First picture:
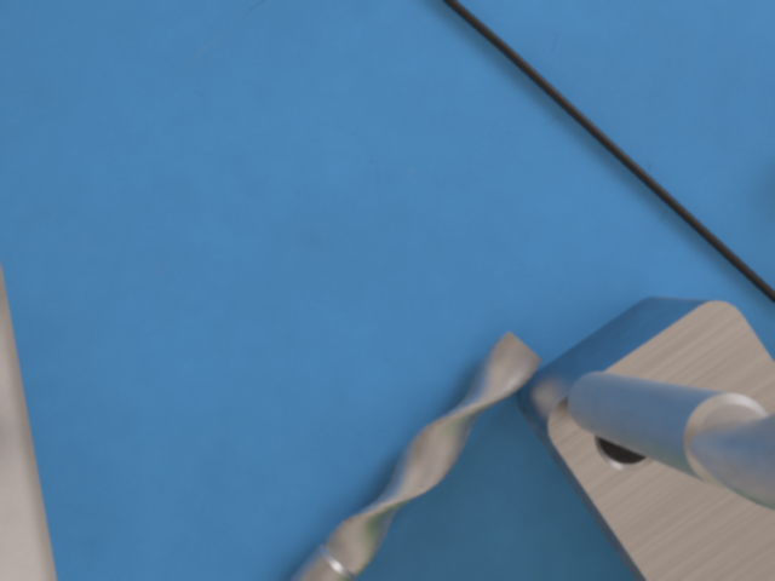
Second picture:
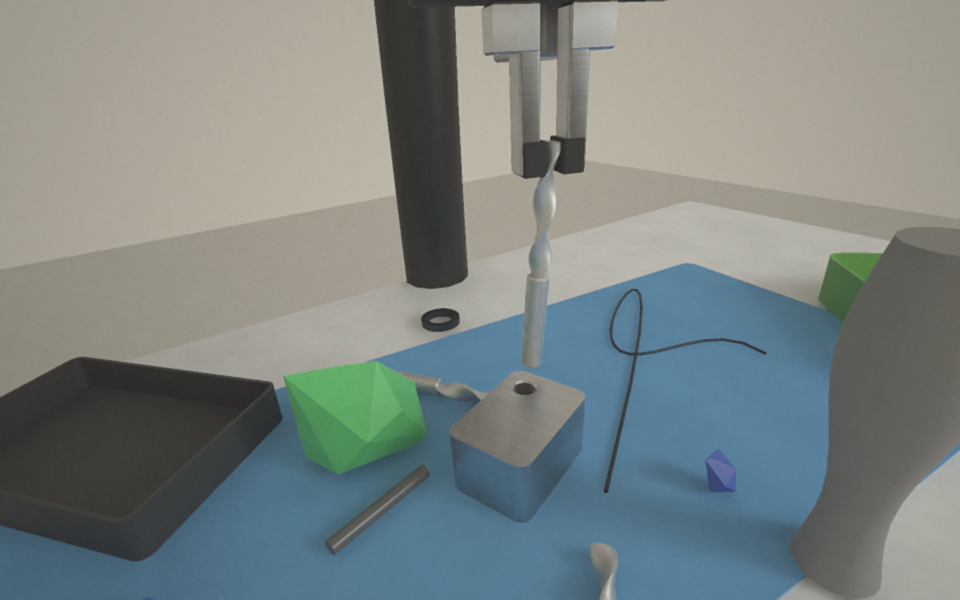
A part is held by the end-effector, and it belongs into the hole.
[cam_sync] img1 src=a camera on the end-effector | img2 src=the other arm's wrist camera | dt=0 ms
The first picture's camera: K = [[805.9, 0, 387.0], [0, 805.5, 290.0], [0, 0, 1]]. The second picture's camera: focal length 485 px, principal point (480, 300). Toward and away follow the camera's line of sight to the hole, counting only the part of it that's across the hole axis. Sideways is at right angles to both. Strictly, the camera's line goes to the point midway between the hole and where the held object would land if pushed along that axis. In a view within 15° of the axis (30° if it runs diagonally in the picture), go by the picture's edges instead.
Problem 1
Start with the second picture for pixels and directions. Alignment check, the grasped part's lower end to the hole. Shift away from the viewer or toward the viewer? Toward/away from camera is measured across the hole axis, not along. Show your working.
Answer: The second picture: leading end at (530, 363), hole at (524, 387)
The first picture: leading end at (596, 402), hole at (629, 435)
Let g be the gap along the axis, d the offset away from the second picture's camera, and s the offset to the right in the second picture
s ≈ 3.8 mm
In the second picture it looks 13.7 mm out along the axis: 0.81 g + 0.59 d = 13.7
In the first picture it looks -8.4 mm out along the axis: 0.35 g - 0.93 d - 0.14 s = -8.4
Solving: g = 8.4 mm, d = 11.6 mm
Final answer: Toward

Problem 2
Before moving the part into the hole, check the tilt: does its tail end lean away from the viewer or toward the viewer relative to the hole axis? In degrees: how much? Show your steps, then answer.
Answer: If it were straight, the part would be seen about 57° from end-on
It's seen about 57° from end-on
Its tail end leans 57 - 57 = 0°
Final answer: 0 degrees

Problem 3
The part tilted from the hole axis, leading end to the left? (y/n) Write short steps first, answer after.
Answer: Leading end at (530, 363)
50 mm back along its center line: (537, 284)
If it were straight, that would be at (530, 283)
The difference has a component of 7.4 px to the right
At about 1.89 px/mm, that's 7.4 / 1.89 = 3.9 mm
Its tail end leans asin(3.9 / 50) = 4° that way, so its leading end points to the left
Final answer: Yes
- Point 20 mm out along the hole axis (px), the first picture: (664, 458)
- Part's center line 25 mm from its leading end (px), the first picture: (644, 416)
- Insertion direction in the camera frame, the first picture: [-0.02, -0.02, 1.00]
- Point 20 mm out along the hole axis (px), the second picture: (523, 357)
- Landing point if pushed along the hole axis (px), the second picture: (530, 375)
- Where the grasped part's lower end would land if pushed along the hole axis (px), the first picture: (585, 395)
